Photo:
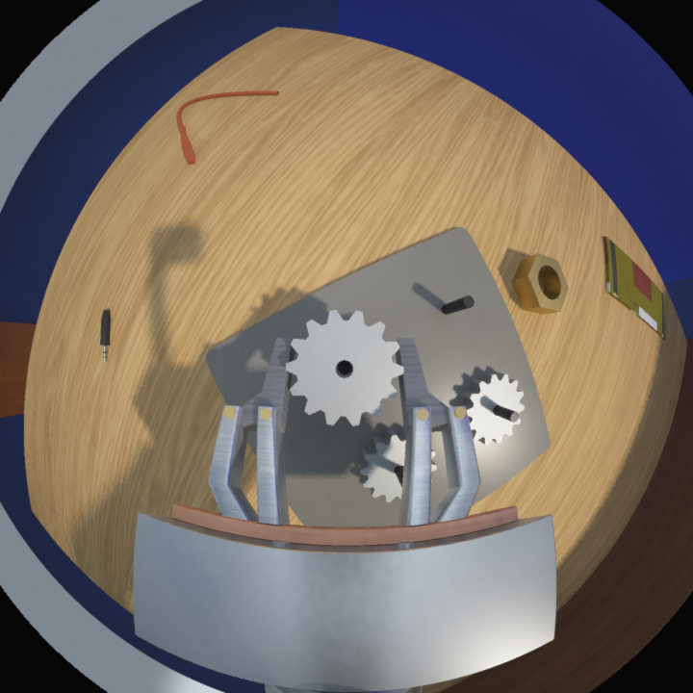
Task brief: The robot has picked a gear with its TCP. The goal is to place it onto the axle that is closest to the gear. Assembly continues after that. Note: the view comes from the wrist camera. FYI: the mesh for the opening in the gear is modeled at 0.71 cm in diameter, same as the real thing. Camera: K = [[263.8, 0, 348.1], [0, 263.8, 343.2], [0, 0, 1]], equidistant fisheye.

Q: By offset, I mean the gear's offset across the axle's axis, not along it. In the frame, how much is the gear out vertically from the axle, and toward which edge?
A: 1 mm, toward the top edge
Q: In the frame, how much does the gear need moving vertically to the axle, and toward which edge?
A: 1 mm, toward the bottom edge
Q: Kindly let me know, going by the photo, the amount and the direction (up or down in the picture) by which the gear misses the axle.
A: Up, 1 mm
